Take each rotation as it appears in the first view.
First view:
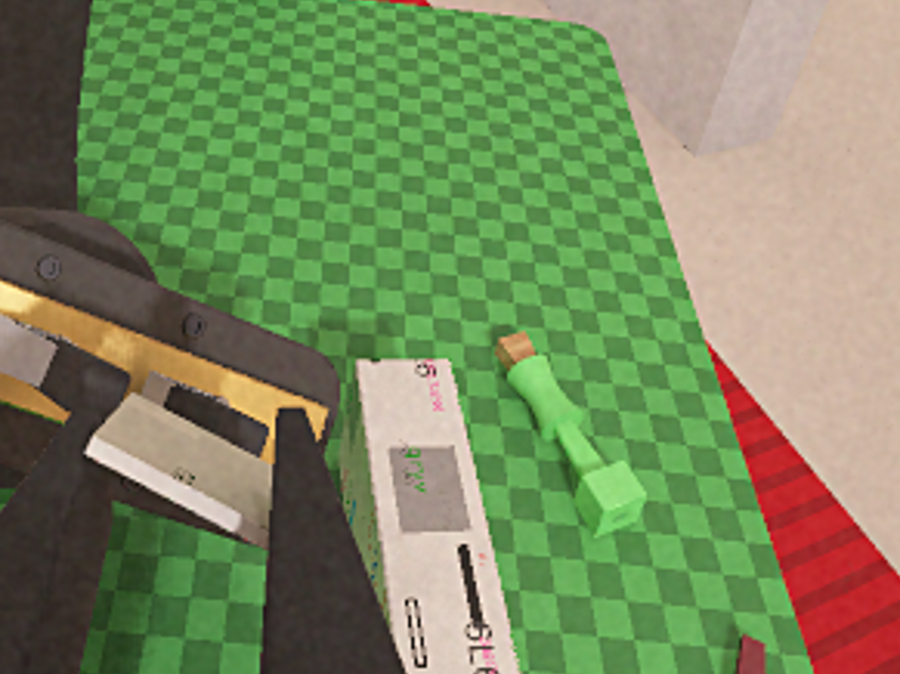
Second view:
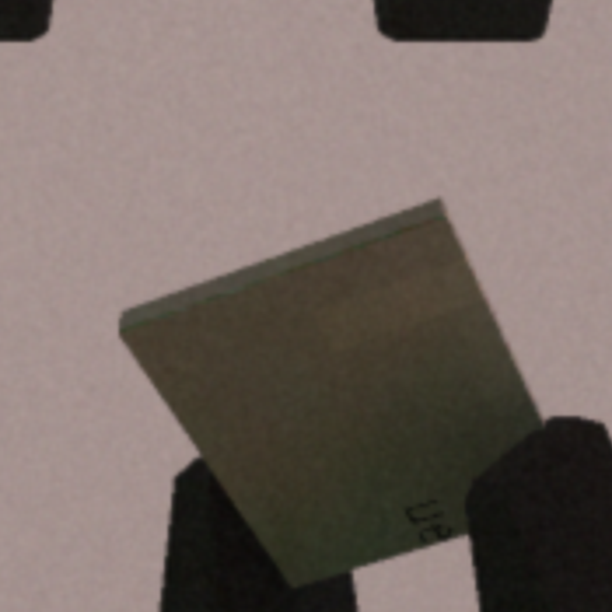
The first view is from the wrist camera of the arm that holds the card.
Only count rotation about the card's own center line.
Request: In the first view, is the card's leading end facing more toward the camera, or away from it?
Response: away

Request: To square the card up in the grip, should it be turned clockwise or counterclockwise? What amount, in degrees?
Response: 27.2° counterclockwise
